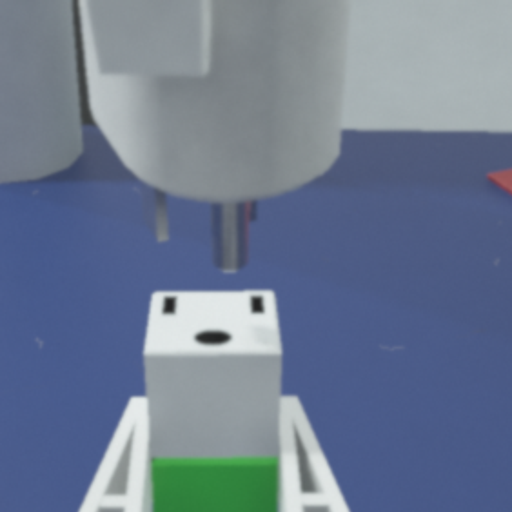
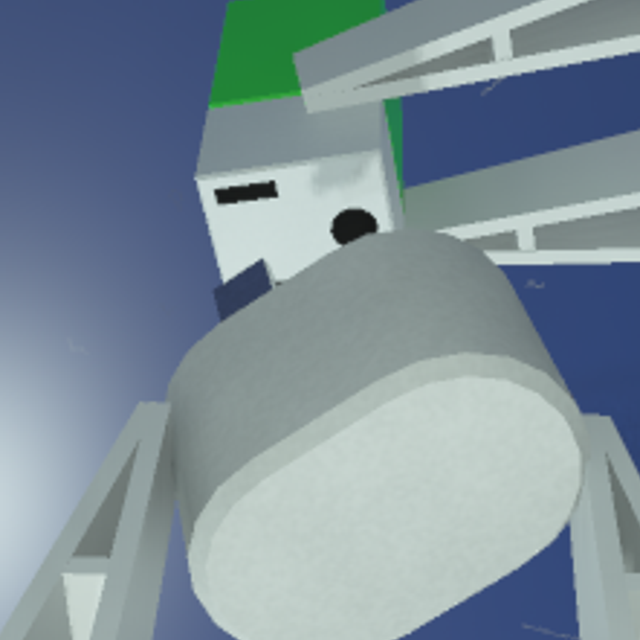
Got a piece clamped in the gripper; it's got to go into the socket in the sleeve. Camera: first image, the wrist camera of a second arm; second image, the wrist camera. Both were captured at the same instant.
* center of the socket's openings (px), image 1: (213, 319)
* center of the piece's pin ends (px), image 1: (213, 240)
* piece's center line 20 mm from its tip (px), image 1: (210, 96)
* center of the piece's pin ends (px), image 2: (314, 292)
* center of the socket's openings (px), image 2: (302, 236)
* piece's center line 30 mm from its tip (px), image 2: (373, 460)
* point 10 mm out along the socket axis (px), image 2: (299, 284)
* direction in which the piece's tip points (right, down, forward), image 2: [-0.21, -0.58, 0.79]
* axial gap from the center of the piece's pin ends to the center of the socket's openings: 12 mm
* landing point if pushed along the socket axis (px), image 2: (318, 232)
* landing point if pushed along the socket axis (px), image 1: (214, 324)
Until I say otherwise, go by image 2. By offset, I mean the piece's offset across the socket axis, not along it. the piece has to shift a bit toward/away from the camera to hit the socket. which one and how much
away, 1 mm
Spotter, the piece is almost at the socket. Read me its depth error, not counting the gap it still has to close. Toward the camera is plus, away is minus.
+1 mm
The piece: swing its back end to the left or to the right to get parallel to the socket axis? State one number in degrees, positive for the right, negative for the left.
-12
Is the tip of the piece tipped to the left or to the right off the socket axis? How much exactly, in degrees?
left, 12 deg
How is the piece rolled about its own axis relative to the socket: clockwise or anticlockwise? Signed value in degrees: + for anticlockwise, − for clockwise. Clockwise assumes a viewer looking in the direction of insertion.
21
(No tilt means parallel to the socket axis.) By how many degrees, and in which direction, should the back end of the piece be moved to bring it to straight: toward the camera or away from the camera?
3°, away from the camera
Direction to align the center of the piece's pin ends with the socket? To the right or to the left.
left
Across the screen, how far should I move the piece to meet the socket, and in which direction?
2 mm to the left
